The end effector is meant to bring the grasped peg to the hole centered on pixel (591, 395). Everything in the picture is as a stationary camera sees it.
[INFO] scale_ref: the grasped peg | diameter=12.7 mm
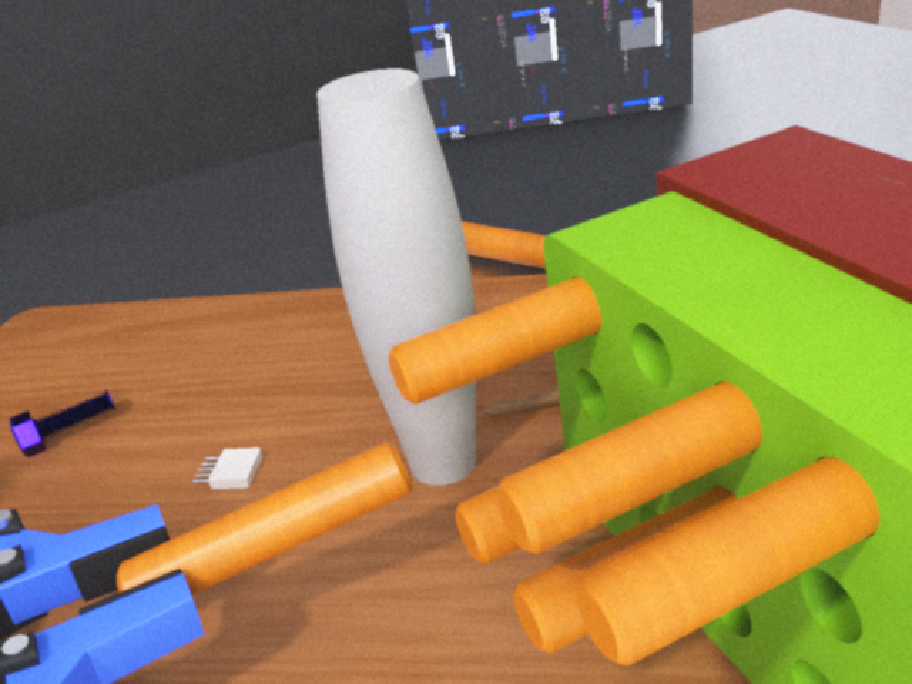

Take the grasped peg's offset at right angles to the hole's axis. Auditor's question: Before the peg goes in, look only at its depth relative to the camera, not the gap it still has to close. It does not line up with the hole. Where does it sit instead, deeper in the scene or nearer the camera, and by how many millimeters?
Deeper in the scene, 8 mm
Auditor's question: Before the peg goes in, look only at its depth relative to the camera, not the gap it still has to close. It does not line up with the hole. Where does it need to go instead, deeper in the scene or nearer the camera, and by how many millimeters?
Nearer the camera, 8 mm
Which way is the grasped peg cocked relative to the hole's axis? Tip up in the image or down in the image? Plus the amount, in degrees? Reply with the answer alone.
1.9 deg up
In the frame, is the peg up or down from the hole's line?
It's up from the line in the frame.
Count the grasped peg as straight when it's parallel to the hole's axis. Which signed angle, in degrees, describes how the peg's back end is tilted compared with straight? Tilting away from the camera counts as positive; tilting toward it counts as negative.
+12.4°
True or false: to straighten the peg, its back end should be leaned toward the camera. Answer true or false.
true
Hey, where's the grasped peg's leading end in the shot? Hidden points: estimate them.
(404,464)
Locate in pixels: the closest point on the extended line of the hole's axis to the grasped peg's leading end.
(414,470)
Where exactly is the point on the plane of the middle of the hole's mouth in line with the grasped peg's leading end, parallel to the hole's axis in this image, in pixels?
(575,393)
